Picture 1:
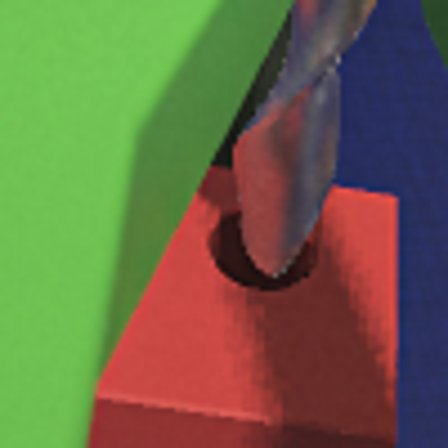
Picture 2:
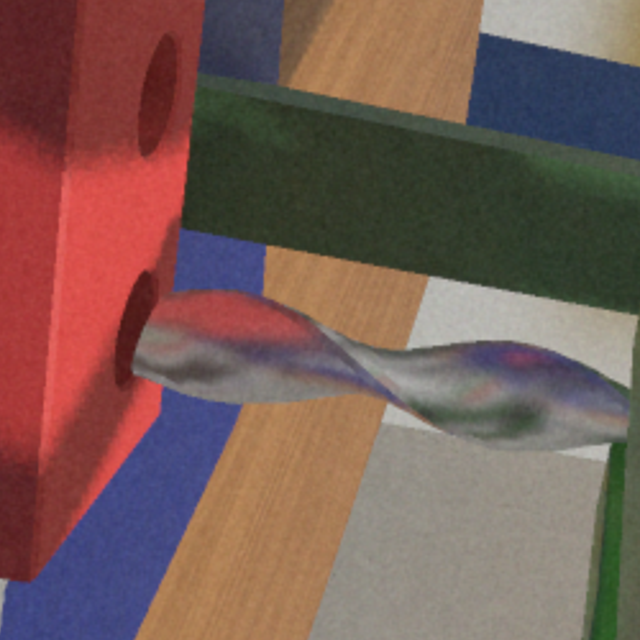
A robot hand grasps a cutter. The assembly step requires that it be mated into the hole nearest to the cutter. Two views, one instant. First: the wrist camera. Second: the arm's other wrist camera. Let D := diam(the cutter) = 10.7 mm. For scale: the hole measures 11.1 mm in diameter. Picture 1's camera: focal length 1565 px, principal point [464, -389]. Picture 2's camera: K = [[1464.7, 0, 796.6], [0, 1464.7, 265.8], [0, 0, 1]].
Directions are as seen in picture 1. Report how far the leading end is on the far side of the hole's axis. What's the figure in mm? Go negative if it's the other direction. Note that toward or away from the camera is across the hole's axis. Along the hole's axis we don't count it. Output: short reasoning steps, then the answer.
Picture 1: leading end at [264, 237], hole at [262, 246]
Picture 2: leading end at [151, 332], hole at [137, 328]
Let g be the gap along the axis, d the offset away from picture 1's camera, and s the offset to the right in picture 1
s ≈ 0.0 mm
In picture 1 it looks 0.9 mm out along the axis: 0.73 g + 0.68 d = 0.9
In picture 2 it looks 1.3 mm out along the axis: 0.97 g + 0.23 d + 0.08 s = 1.3
Solving: g = 1.4 mm, d = -0.2 mm
Answer: -0.2

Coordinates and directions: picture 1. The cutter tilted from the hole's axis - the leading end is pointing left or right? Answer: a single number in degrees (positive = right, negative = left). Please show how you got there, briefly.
Leading end at [264, 237]
20 mm back along its center line: [303, 83]
If it were straight, that would be at [303, 83]
The difference has a component of 0.2 px left
At about 9.97 px/mm, that's 0.2 / 9.97 = 0.0 mm
Its rear end leans asin(0.0 / 20) = 0° that way
Answer: 0
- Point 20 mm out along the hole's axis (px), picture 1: [301, 93]
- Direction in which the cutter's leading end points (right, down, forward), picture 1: [-0.24, 0.91, 0.34]
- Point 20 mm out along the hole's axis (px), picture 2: [354, 367]
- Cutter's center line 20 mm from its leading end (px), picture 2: [368, 370]
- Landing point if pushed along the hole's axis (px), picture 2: [136, 329]
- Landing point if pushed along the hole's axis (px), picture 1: [262, 247]
